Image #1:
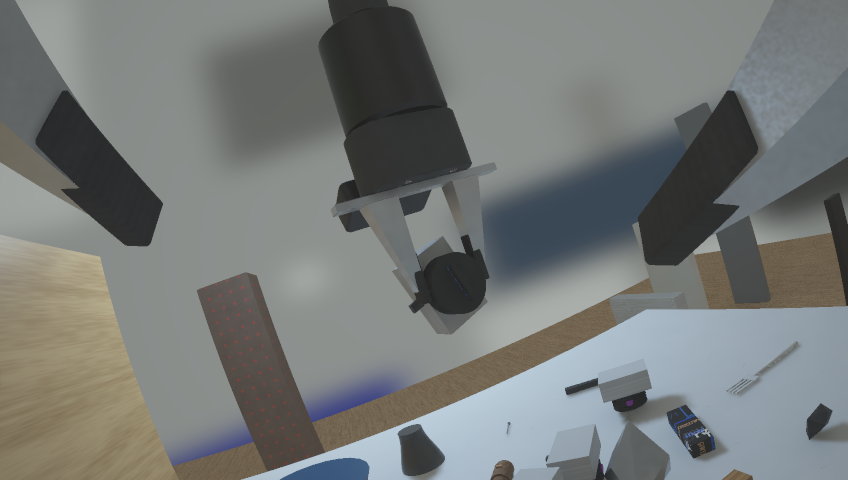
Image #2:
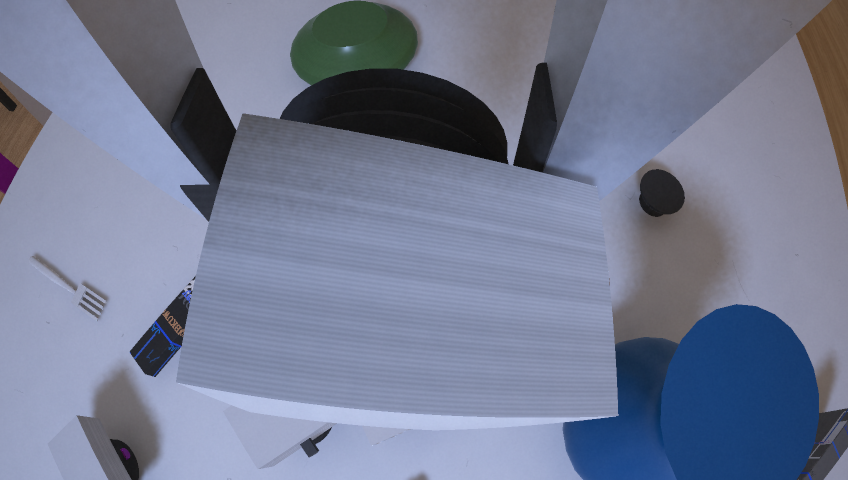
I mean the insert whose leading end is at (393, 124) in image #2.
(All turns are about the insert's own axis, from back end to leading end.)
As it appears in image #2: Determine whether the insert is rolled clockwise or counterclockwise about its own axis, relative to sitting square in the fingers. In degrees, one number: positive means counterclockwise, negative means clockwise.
-17
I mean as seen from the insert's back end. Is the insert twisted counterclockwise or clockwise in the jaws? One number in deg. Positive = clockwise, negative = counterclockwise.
17
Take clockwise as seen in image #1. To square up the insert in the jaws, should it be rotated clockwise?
yes
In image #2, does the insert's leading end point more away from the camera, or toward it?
away
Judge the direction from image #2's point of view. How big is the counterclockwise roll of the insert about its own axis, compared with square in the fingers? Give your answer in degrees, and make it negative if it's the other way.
-17
